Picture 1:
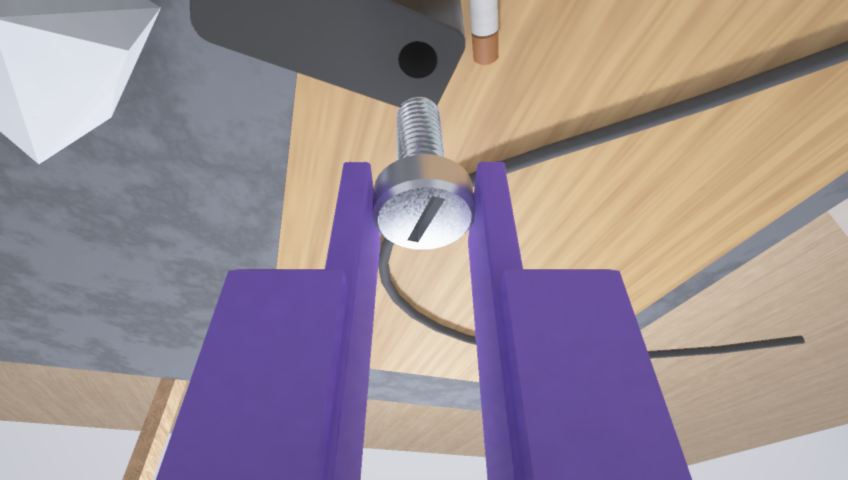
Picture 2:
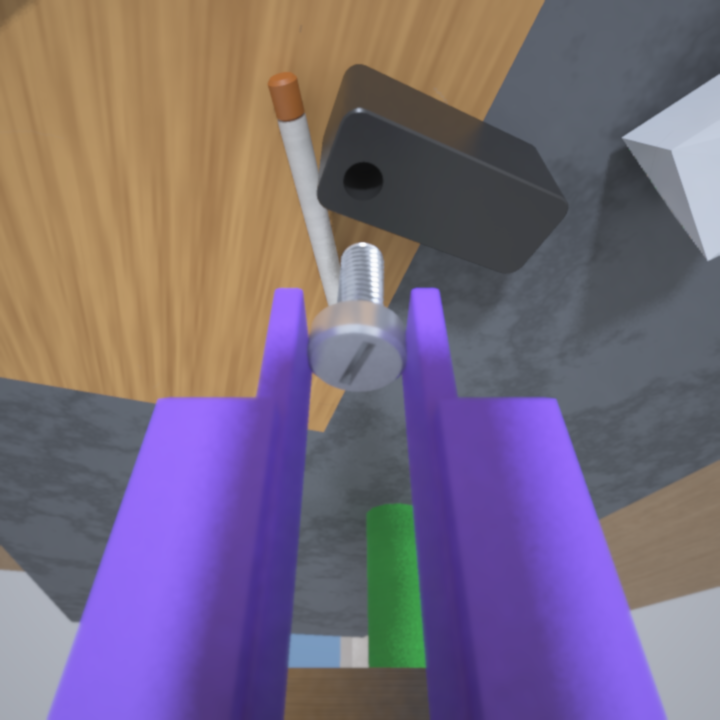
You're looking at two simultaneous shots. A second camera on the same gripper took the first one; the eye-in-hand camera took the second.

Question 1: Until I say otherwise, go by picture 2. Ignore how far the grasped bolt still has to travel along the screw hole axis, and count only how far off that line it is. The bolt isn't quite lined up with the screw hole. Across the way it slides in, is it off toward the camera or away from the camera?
away
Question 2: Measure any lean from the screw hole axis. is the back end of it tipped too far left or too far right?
left
